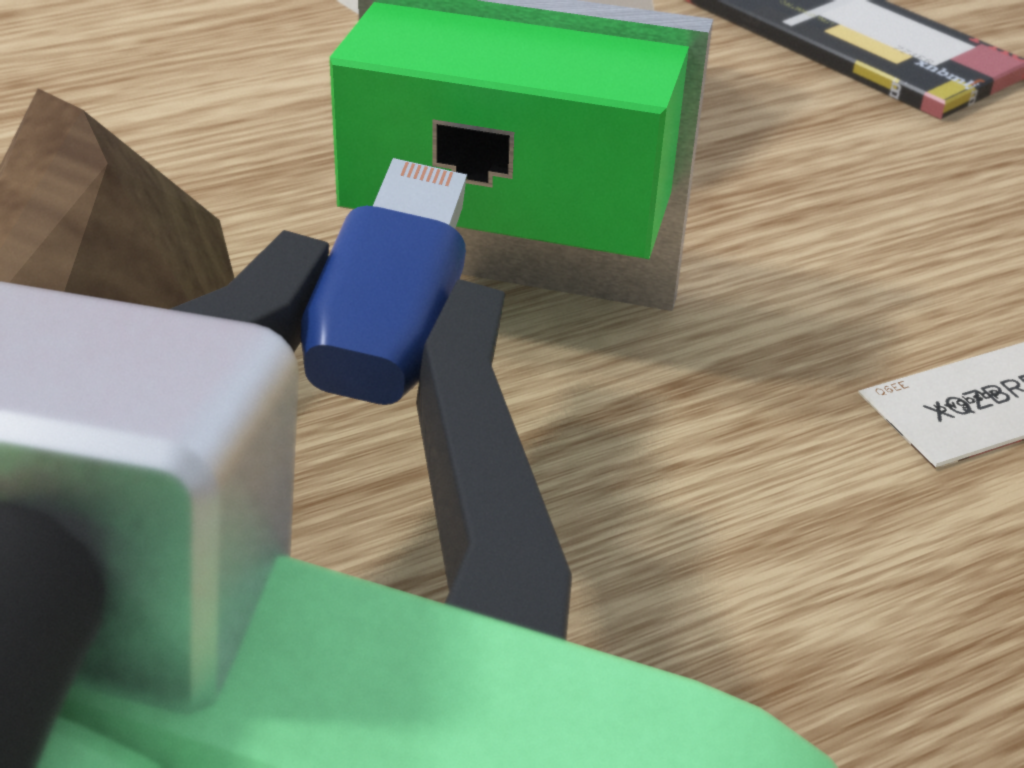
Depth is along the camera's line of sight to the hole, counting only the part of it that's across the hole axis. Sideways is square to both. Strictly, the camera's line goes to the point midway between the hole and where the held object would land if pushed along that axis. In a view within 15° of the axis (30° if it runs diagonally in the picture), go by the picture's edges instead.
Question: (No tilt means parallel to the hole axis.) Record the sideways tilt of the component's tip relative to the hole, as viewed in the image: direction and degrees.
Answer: Left, 6°
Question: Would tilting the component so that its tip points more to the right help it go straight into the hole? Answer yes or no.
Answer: yes
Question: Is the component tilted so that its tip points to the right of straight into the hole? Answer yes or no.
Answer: no
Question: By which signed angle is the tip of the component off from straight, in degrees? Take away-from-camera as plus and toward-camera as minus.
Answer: -4°
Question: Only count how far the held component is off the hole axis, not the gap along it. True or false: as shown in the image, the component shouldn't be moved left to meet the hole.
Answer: True
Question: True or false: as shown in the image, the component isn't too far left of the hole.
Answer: False
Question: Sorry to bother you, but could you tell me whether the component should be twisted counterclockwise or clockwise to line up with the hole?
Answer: Counterclockwise
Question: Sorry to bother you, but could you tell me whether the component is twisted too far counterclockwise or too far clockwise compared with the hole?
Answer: Clockwise
